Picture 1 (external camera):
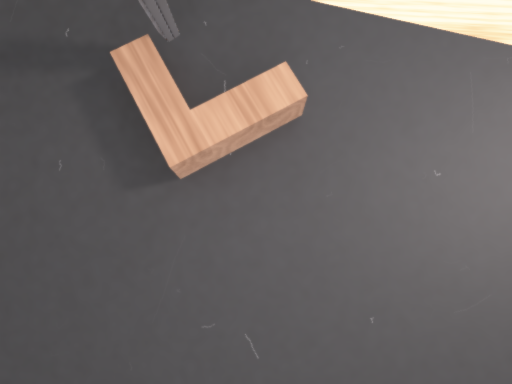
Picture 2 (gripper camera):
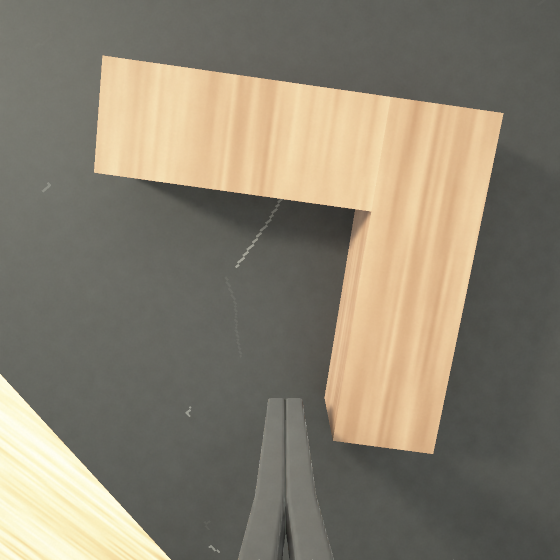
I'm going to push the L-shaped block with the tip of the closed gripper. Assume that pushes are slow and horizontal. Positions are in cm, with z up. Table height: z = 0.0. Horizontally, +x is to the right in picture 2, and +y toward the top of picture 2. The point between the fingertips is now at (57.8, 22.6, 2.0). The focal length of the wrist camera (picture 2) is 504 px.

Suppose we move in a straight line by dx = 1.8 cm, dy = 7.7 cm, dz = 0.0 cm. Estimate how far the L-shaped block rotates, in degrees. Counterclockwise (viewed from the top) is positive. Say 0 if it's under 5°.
0
